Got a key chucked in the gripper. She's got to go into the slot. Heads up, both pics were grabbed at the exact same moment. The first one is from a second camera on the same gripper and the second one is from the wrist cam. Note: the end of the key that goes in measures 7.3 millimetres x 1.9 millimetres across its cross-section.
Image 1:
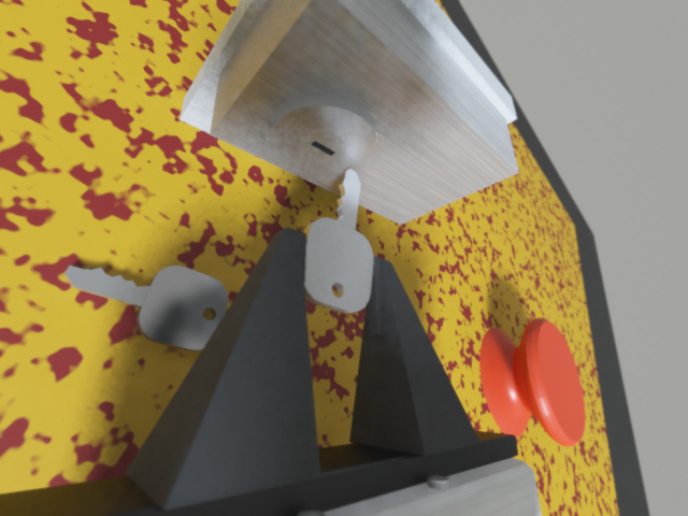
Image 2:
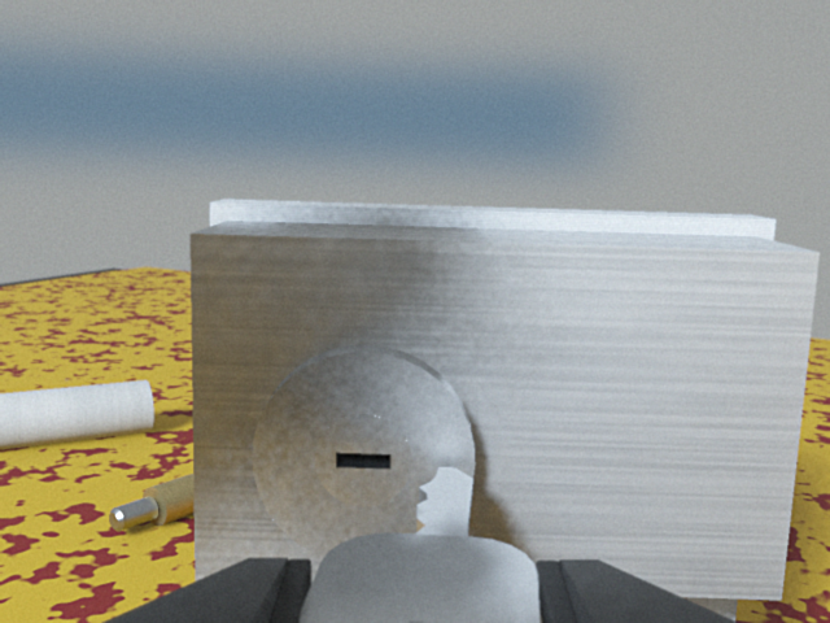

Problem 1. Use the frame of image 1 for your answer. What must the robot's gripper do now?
Swing the key's rear end 7.9° to the right, pivoting on its leading end. Shift the key 7.9 mm to the left and 8.2 mm toward the viewer. Then slide it straight in.
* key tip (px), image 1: (350,171)
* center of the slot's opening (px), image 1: (323,148)
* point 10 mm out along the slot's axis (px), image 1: (323,178)
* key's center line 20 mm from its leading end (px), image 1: (342,230)
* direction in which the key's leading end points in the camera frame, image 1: [0.12, -0.92, 0.36]
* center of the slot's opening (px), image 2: (363,460)
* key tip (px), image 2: (447,474)
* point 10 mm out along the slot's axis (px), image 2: (358,488)
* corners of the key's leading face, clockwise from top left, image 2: (438,466), (455,467), (455,481), (438,480)
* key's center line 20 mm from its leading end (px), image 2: (432,551)
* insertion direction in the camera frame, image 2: [0.01, -0.18, 0.98]
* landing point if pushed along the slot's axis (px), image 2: (446,469)
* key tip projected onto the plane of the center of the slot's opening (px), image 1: (350,166)
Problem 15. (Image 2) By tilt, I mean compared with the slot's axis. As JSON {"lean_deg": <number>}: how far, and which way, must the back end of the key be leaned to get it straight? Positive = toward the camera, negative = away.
{"lean_deg": 5.6}
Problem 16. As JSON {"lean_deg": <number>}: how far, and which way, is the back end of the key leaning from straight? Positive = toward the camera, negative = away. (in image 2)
{"lean_deg": -5.6}
